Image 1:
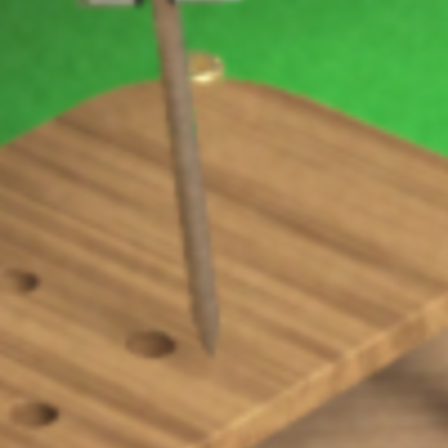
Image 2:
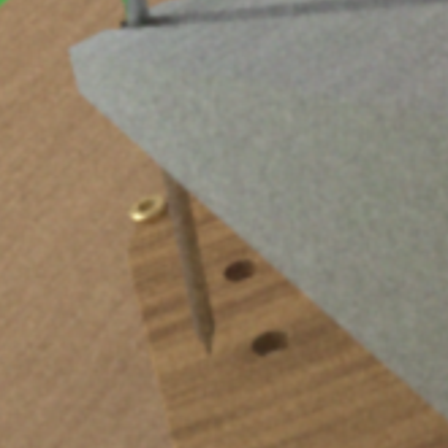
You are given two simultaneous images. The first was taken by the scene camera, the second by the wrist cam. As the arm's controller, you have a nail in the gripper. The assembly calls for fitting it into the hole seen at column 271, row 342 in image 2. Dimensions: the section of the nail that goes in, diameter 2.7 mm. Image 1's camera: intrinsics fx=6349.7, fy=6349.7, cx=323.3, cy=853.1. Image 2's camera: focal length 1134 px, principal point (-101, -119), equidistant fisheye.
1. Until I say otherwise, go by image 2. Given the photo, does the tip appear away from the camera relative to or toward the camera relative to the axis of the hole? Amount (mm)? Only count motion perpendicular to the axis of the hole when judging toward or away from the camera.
Away, 0.2 mm

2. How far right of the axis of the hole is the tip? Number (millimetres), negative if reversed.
-7.8

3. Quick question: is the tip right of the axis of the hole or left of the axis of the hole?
Left

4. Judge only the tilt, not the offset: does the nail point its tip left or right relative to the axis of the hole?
Left

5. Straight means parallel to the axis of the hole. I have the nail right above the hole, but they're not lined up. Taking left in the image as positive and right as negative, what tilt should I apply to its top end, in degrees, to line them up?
8°

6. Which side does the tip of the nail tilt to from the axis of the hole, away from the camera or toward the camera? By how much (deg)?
Toward, 4°
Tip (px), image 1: (211, 358)
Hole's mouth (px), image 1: (150, 343)
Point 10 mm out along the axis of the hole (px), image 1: (153, 253)
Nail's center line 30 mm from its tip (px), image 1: (175, 76)
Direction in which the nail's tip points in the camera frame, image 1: [0.10, 0.83, 0.55]
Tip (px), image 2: (209, 353)
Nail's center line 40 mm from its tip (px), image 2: (150, 69)
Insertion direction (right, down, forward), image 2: [0.39, 0.90, 0.20]
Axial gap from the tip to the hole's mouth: 1.7 mm
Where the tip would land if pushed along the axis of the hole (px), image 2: (213, 362)
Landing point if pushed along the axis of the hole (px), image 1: (210, 373)
